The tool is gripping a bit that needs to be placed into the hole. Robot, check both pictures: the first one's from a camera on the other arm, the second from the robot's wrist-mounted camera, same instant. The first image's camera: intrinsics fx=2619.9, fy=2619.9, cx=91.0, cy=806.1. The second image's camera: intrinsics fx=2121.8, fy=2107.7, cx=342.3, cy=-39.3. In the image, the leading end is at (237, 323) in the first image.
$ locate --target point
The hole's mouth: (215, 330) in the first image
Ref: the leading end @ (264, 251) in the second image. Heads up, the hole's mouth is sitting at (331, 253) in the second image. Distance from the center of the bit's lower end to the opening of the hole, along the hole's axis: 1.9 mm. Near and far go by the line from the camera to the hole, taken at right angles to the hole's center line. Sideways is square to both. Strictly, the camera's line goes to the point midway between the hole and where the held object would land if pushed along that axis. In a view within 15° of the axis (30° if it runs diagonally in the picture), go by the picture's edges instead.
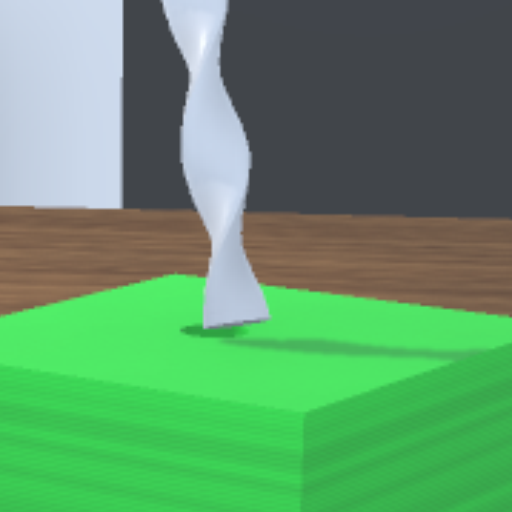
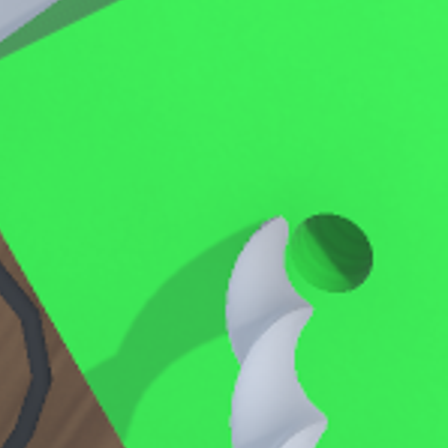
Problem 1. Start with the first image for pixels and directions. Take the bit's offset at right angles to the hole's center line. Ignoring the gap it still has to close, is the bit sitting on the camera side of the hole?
Yes

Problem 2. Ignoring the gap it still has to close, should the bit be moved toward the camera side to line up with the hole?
No

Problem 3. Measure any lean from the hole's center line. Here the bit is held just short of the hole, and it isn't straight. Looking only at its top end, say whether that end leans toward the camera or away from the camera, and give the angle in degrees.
Away from the camera, 19°
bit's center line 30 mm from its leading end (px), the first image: (203, 61)
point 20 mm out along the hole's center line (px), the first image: (219, 155)
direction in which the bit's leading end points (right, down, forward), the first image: [0.13, 0.99, 0.03]
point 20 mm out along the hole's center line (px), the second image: (263, 347)
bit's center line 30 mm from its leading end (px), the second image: (278, 411)
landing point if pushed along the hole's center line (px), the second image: (271, 243)
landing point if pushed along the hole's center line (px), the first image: (236, 340)
